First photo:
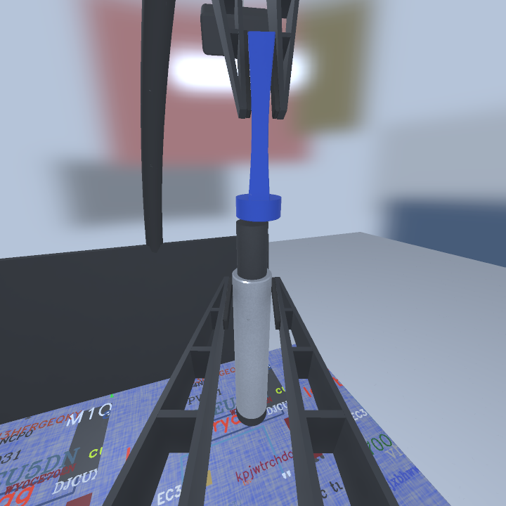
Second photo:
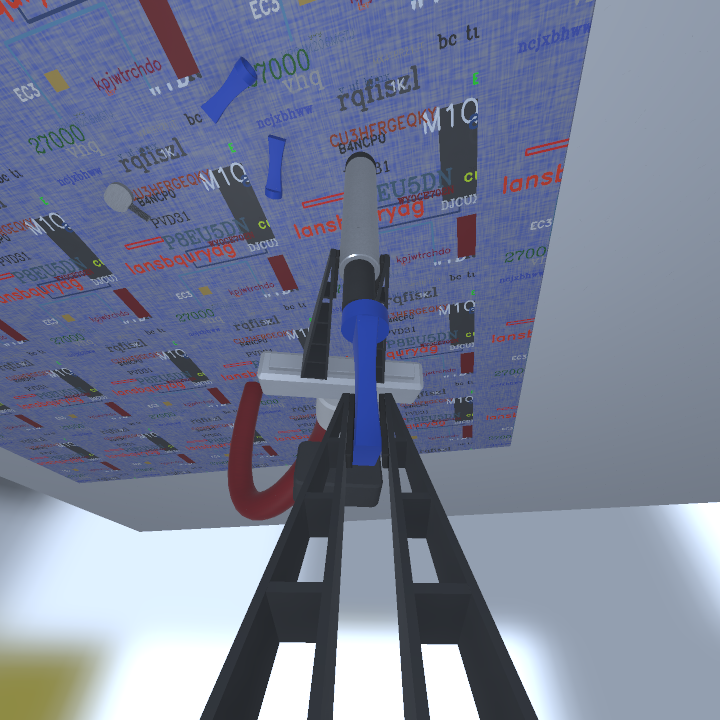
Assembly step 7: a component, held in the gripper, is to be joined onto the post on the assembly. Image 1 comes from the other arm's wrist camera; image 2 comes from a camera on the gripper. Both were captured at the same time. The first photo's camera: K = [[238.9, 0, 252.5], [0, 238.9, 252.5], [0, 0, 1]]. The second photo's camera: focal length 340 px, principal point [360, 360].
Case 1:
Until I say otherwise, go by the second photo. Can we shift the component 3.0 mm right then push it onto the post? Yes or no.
No. That move goes the wrong way. Shift the component 3.0 mm left. Then slide it straight on.
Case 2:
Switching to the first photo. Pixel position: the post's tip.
[252, 221]
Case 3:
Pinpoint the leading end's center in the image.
[258, 216]
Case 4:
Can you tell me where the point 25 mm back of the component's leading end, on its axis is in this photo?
[259, 160]
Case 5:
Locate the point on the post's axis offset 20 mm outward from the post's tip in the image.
[252, 179]
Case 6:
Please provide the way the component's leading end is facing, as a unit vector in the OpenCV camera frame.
[-0.01, 0.92, 0.38]
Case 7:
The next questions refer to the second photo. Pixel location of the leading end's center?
[365, 315]
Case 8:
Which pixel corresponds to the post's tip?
[358, 311]
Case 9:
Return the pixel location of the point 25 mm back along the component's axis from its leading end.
[365, 359]
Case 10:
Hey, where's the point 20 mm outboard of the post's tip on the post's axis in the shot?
[358, 345]
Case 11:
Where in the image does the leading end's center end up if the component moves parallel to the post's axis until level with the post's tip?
[365, 311]
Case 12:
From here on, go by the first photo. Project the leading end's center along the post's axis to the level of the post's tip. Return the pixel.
[258, 221]
